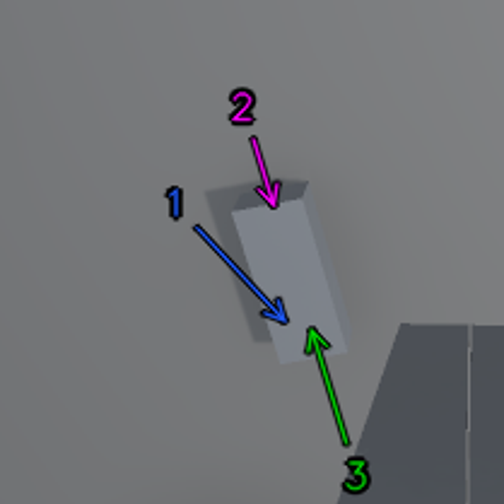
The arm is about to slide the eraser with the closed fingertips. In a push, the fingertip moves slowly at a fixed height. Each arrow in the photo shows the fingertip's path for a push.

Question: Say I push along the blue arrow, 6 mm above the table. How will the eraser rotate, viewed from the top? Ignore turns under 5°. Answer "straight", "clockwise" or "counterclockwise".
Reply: counterclockwise
